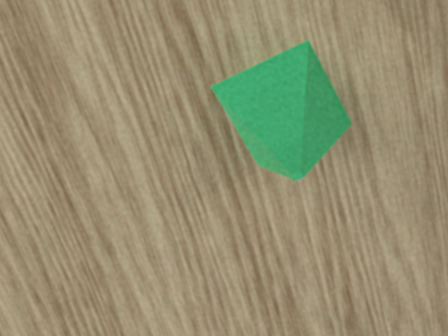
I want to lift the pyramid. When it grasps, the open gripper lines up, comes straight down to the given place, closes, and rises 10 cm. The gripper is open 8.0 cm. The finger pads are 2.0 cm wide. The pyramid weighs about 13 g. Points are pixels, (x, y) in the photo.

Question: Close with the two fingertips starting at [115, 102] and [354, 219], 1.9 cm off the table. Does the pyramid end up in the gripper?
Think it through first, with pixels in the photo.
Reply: Way in: clear.
The fingers overlap it by 1.3 cm from their tips.
They meet a corner or a slope.
That's too steep for friction to hold.
Answer: No.
